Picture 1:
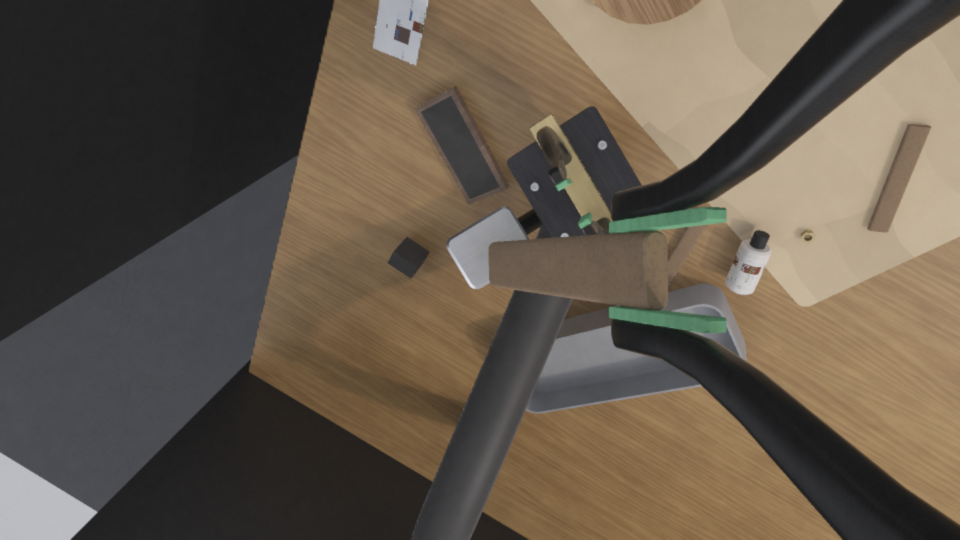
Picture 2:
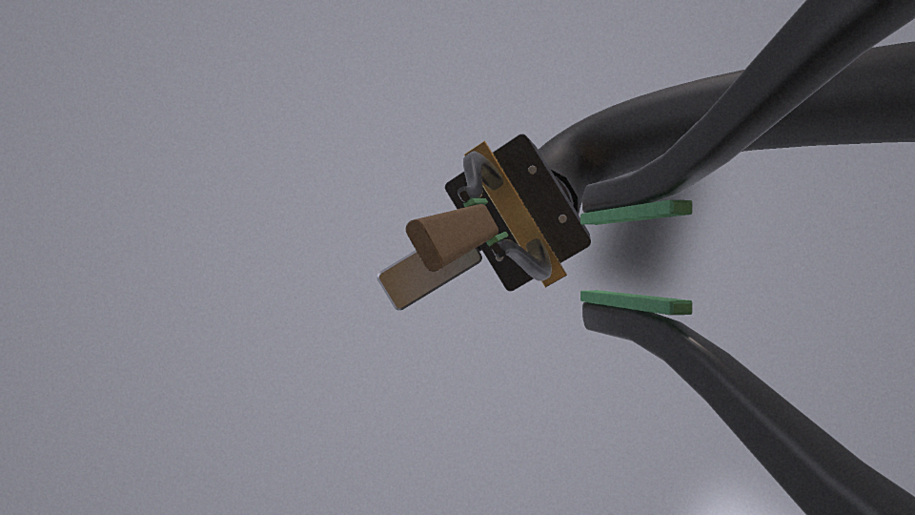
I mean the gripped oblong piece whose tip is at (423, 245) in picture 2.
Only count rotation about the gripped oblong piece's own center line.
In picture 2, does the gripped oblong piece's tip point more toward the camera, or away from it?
toward

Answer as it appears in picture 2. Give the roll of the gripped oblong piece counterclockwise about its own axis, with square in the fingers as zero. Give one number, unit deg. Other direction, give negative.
-2

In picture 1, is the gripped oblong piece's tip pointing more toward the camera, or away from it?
away

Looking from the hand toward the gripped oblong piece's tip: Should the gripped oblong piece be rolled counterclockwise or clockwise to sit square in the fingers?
clockwise
